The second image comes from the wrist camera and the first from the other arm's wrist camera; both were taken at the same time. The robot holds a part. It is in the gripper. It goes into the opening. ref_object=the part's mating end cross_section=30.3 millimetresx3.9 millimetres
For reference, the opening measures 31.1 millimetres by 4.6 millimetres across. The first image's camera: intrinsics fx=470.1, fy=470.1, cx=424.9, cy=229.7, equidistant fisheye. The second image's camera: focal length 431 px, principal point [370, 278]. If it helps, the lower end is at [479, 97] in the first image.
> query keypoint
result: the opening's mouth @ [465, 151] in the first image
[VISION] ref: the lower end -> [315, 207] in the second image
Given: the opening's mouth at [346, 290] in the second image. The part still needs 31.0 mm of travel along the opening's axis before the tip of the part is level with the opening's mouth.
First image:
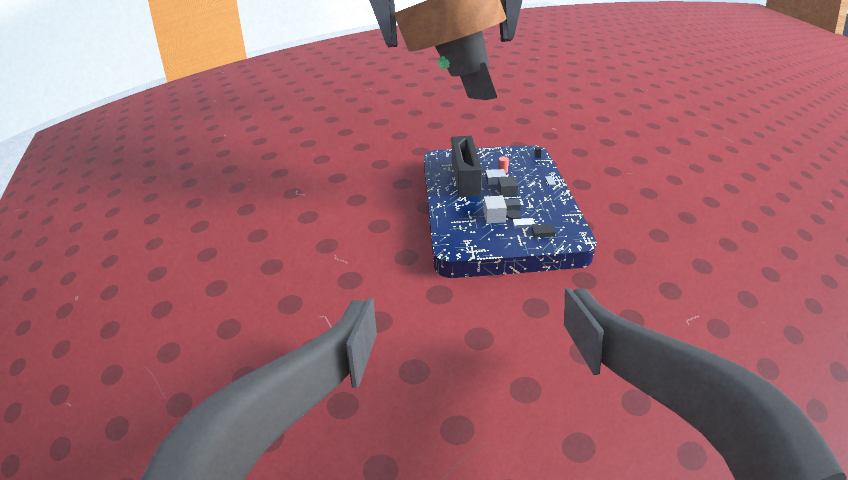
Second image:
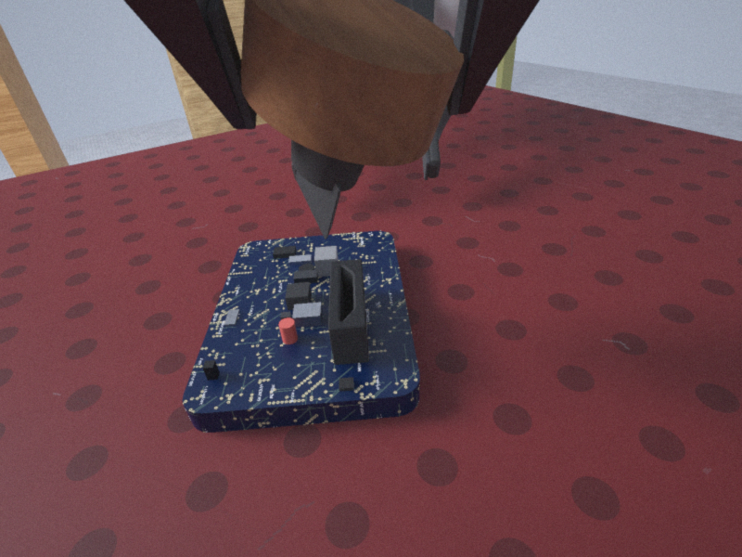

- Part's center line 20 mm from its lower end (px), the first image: [466, 60]
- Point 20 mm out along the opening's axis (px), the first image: [465, 116]
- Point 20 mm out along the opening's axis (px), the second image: [340, 240]
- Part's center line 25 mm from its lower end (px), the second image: [331, 133]
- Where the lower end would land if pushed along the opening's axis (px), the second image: [327, 288]
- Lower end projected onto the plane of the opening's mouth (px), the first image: [478, 152]
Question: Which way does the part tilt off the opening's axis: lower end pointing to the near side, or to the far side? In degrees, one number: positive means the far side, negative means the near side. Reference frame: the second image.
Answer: 12.1
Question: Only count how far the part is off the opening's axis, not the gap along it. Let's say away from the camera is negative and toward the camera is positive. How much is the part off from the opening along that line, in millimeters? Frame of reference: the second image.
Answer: -2.6 mm
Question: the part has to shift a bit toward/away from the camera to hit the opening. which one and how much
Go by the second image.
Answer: toward, 2.6 mm
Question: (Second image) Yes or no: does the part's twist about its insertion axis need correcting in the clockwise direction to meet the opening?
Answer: Yes
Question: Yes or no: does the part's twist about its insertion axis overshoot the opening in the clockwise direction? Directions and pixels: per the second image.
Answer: No
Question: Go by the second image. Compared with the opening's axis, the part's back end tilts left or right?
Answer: Right
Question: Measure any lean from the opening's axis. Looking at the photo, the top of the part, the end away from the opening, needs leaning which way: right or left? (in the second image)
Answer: left
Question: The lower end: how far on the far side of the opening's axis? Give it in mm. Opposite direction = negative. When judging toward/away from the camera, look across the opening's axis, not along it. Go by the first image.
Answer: -1.0
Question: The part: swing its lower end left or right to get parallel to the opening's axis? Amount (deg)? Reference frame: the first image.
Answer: Left, 19.4 degrees
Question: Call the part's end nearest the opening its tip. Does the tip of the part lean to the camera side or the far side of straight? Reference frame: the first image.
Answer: It leans to the camera side, by 7.8°.
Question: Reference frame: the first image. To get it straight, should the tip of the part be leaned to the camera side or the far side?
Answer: Lean it 7.8° to the far side.
